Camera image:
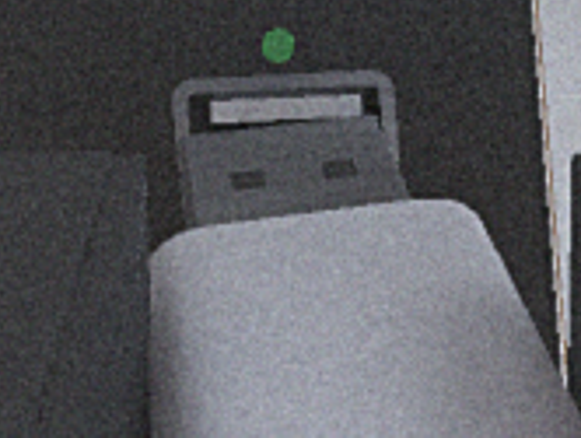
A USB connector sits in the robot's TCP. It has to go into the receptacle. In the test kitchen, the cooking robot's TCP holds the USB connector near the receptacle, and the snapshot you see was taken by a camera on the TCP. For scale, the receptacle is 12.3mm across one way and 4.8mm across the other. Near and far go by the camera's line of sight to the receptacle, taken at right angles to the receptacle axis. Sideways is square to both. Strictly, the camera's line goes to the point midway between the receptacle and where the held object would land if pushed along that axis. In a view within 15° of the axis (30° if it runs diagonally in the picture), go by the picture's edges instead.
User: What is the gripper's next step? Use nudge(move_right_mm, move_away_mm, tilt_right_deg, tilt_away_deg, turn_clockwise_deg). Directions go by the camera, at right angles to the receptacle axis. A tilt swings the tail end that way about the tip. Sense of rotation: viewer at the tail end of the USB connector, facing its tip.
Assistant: nudge(-0.3, -0.6, -20, -4, -3)
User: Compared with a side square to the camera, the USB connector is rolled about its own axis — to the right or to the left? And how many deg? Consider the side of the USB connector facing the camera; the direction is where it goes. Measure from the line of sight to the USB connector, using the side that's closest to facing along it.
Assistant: Right, 14°
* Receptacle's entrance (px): (285, 127)
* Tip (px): (278, 157)
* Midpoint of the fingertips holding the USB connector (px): (359, 353)
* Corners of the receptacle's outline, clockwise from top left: (186, 93), (379, 84), (385, 161), (192, 170)
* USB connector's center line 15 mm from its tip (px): (326, 316)
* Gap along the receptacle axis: 3.2 mm
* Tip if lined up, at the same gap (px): (278, 145)
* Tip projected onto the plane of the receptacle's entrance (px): (285, 138)
